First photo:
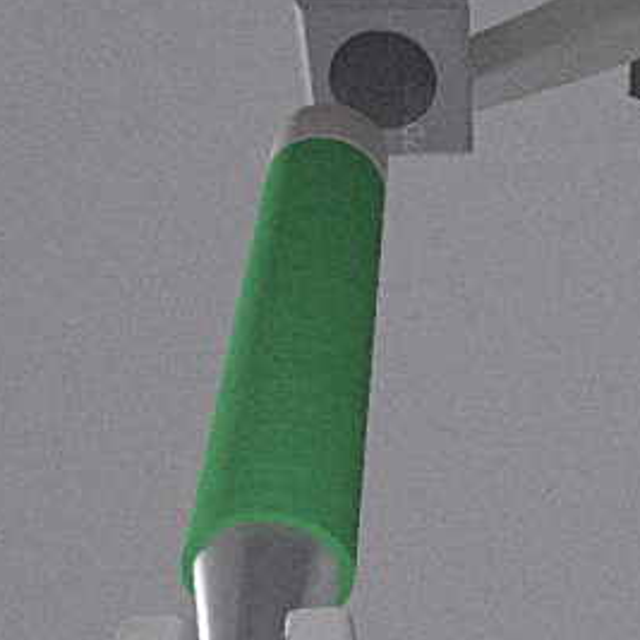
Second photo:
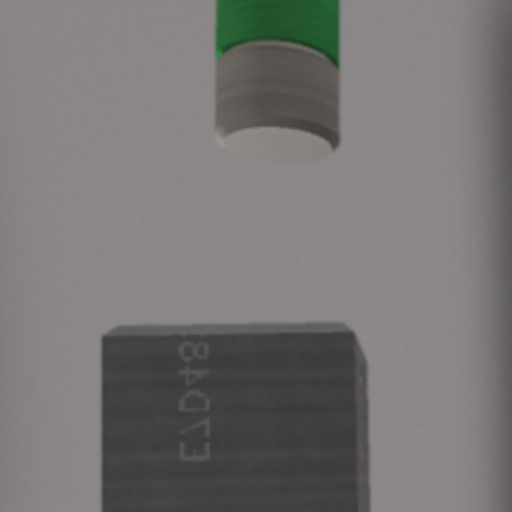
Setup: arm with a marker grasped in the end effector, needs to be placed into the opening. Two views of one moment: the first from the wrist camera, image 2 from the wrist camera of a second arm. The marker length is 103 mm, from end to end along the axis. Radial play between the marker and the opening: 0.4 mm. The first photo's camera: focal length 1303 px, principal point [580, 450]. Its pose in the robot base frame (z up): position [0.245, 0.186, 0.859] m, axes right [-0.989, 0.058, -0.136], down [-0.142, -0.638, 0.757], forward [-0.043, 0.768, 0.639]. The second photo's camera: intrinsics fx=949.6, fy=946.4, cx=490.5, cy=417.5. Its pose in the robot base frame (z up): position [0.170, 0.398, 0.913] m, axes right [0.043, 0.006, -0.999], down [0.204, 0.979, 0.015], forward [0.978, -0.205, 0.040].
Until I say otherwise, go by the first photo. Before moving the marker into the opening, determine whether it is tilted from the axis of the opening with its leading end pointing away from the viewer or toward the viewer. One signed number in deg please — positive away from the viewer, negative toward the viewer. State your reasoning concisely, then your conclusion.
If it were straight, the marker would be seen about 29° from end-on
It's seen about 28° from end-on
Its rear end leans 29 - 28 = 1° toward the viewer, so its leading end points away from the viewer
Answer: 1
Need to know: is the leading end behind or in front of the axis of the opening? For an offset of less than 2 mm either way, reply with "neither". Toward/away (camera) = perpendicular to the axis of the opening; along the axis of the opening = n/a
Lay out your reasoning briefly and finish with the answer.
The first photo: leading end at [331, 151], opening at [383, 80]
The second photo: leading end at [278, 147], opening at [255, 341]
Let g be the gap along the axis, d the offset away from the first photo's camera, and s the offset to the right in the first photo
s ≈ -6.0 mm
In the first photo it looks 9.9 mm out along the axis: 0.44 g + 0.9 d + 0.03 s = 9.9
In the second photo it looks 23.7 mm out along the axis: 0.99 g - 0.05 d + 0.14 s = 23.7
Solving: g = 24.7 mm, d = -0.9 mm
Answer: neither
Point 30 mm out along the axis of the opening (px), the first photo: [374, 184]
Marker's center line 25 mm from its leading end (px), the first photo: [316, 253]
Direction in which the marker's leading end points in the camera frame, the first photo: [-0.07, -0.65, 0.75]
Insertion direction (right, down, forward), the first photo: [-0.08, -0.66, 0.74]
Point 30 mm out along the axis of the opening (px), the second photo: [252, 86]
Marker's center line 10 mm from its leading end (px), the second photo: [278, 68]
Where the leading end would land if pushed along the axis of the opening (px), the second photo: [281, 348]
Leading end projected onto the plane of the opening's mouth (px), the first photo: [342, 68]
